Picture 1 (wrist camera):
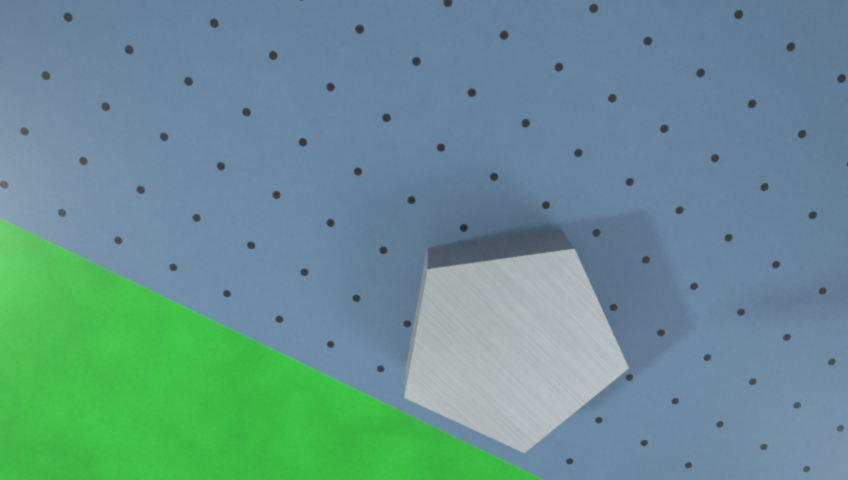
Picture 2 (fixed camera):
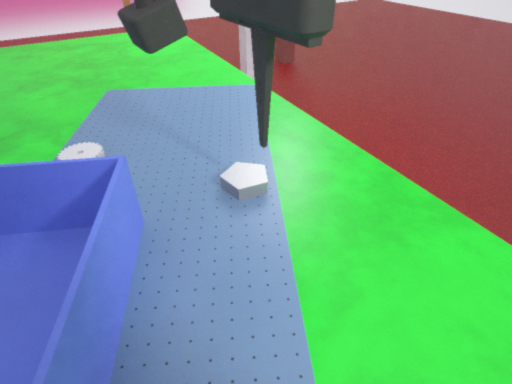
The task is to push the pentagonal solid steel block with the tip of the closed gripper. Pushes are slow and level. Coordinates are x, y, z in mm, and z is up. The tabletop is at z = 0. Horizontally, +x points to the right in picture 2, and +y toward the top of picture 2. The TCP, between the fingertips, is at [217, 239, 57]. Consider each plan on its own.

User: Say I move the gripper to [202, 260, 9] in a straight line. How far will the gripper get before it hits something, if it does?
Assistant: About 48 mm

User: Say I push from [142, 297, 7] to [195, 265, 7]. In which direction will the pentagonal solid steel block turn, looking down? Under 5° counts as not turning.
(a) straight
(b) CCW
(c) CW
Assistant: c

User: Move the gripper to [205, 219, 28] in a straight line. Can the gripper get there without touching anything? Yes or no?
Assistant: Yes

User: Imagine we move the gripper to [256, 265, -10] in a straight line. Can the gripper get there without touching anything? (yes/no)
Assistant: no

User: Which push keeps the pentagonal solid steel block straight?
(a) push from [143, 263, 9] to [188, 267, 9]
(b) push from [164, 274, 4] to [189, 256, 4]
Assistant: (b)

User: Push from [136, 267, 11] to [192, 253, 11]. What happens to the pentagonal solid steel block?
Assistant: It slides along with almost no turn.

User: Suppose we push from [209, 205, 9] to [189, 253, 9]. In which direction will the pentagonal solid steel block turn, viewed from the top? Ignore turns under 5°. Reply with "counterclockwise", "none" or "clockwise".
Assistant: clockwise

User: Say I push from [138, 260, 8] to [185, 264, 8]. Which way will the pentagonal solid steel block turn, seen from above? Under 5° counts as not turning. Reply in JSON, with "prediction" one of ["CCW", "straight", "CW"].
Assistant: {"prediction": "CW"}

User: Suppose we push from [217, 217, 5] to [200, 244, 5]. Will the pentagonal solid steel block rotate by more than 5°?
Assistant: No

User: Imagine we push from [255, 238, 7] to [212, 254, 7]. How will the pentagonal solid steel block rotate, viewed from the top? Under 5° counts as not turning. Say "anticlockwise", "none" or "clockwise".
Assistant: anticlockwise

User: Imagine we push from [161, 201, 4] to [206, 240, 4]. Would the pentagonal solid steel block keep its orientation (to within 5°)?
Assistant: No.

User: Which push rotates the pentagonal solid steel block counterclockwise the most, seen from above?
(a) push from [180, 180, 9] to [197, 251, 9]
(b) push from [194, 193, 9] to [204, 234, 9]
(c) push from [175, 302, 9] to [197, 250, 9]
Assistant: (b)
